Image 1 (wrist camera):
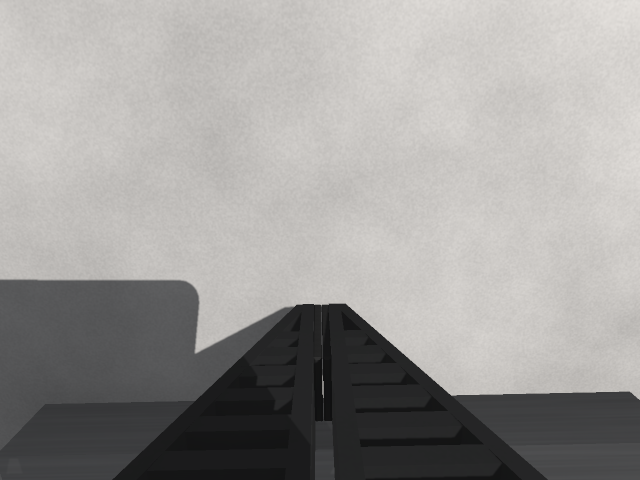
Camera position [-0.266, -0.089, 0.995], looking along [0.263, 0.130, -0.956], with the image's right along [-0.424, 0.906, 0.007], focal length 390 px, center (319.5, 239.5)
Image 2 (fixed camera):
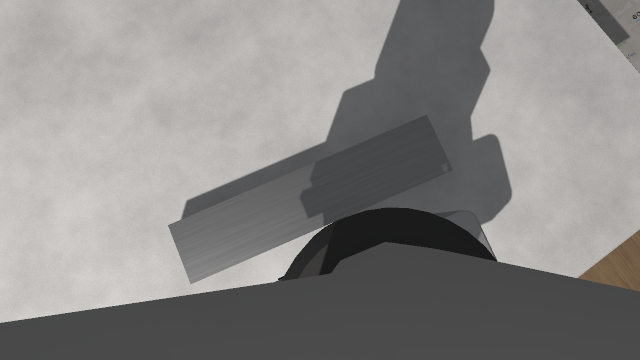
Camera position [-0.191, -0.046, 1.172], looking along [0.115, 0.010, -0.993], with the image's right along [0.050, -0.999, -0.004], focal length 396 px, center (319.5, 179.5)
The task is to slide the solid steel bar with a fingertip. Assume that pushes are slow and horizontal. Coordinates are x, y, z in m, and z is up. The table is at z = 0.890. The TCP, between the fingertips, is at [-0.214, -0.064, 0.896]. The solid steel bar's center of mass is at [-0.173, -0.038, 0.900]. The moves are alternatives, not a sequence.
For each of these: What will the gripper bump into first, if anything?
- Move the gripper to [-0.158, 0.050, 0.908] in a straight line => The solid steel bar
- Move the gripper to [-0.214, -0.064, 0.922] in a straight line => Nothing
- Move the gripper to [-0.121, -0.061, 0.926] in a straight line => The solid steel bar
